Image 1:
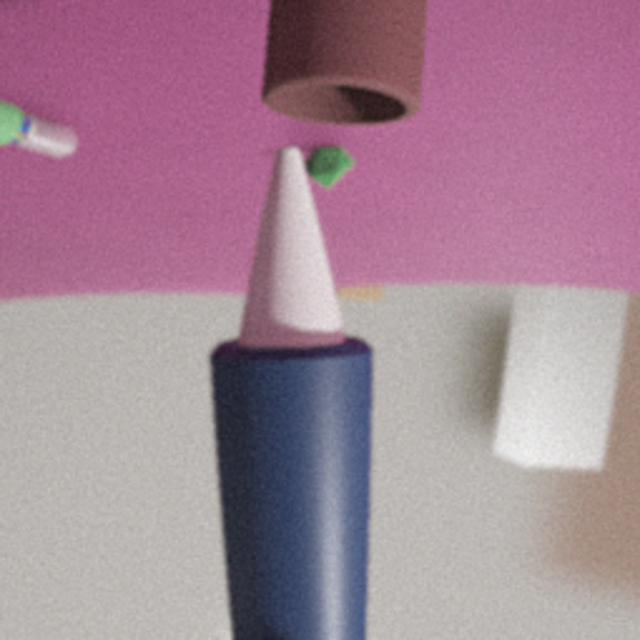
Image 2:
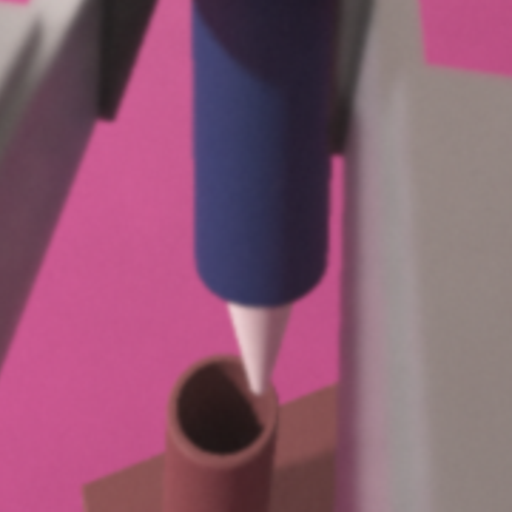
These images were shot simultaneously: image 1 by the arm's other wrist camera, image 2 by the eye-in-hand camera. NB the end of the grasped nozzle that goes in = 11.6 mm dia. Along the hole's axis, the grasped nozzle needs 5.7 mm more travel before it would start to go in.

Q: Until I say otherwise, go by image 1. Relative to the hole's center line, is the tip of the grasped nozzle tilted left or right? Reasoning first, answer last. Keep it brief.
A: Tip at (287, 150)
50 mm back along its center line: (297, 573)
If it were straight, that would be at (263, 590)
The difference has a component of 32.7 px right
At about 8.3 px/mm, that's 32.7 / 8.3 = 3.9 mm
Its tail end leans asin(3.9 / 50) = 4° that way, so its tip points left
So: Left
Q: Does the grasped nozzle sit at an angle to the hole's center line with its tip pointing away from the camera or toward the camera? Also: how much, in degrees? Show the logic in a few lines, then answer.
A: Tip at (287, 150)
50 mm back along its center line: (297, 573)
If it were straight, that would be at (263, 590)
The difference has a component of 15.0 px away from the camera
At about 3.08 px/mm, that's 15.0 / 3.08 = 4.9 mm
Its tail end leans asin(4.9 / 50) = 6° that way, so its tip points toward the camera
So: 6 deg toward
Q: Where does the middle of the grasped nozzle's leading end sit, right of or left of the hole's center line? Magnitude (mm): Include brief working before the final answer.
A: Tip at (287, 150), hole at (340, 105)
Gap along the axis ≈ 5.7 mm
Pushed straight in, it lands at (291, 102)
Its miss has a component of 49.3 px left
Scale that way ≈ 9.88 px/mm
Offset = 49.3 / 9.88 = 5.0 mm
So: 5.0 mm left
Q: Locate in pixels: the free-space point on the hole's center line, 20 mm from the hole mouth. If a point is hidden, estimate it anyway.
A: (327, 280)
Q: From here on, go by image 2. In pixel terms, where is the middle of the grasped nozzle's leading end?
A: (260, 386)
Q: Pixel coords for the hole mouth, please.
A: (223, 405)
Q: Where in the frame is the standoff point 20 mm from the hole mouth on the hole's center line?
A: (230, 305)
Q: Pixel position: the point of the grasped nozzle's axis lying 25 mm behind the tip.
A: (262, 237)
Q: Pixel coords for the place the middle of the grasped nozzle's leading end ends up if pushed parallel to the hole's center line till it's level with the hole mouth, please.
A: (257, 413)
